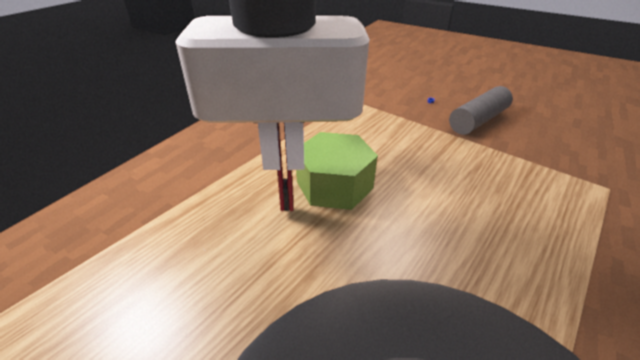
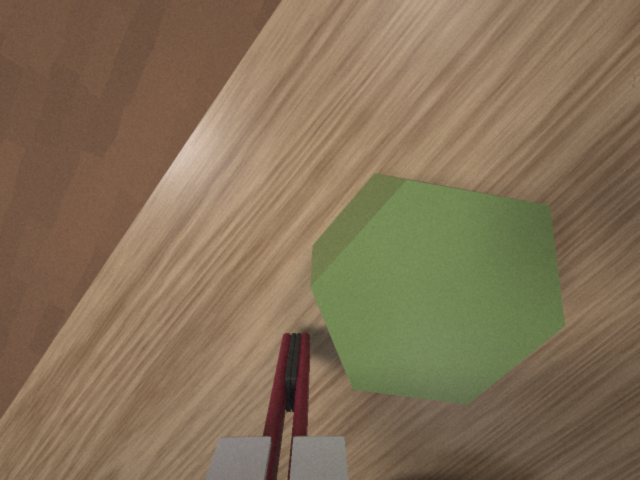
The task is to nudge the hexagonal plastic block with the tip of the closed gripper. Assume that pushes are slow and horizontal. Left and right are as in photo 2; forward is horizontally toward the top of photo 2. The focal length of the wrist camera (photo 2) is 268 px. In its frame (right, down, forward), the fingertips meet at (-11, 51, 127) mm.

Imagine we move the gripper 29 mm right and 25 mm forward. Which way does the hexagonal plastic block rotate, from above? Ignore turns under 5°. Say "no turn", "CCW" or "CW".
no turn

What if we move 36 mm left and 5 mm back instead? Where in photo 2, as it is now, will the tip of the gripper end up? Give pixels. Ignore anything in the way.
(221, 356)
